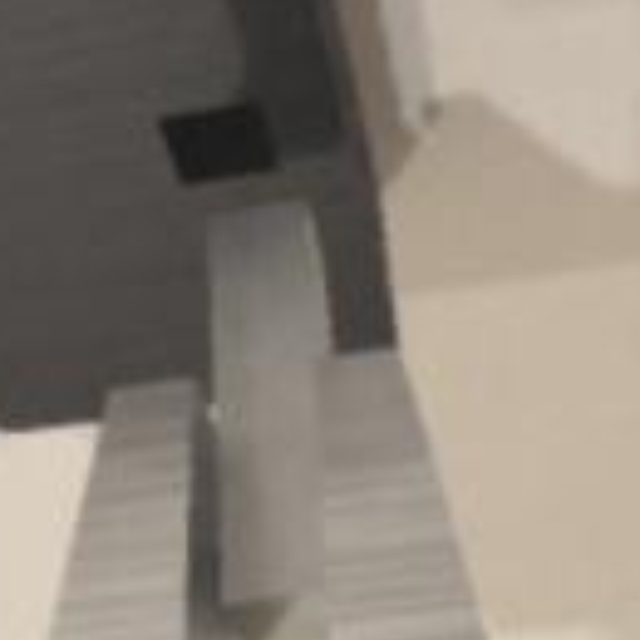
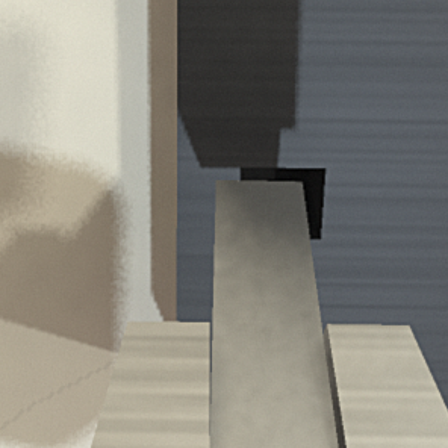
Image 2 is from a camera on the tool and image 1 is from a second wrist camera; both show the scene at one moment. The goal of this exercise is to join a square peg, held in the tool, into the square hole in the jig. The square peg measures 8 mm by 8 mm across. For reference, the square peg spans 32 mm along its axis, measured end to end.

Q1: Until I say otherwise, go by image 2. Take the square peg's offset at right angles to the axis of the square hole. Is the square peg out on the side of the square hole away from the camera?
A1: No
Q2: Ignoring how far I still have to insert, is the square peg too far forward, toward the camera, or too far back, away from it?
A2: It's too far forward.
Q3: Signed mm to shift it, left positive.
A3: -2.5 mm
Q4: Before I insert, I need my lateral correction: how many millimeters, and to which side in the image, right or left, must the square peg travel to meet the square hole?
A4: 2.5 mm, right
